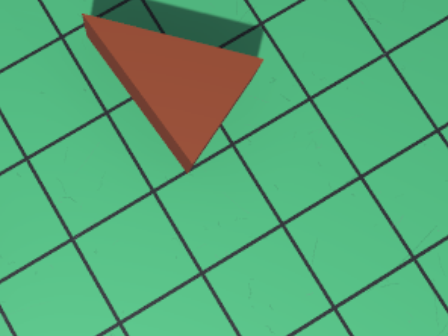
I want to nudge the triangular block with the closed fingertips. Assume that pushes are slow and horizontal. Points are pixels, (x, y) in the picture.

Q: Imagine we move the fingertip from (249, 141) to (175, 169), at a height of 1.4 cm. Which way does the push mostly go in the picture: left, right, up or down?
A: left

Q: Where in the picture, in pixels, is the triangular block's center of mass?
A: (177, 87)

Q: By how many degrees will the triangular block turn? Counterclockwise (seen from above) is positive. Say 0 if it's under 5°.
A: -25
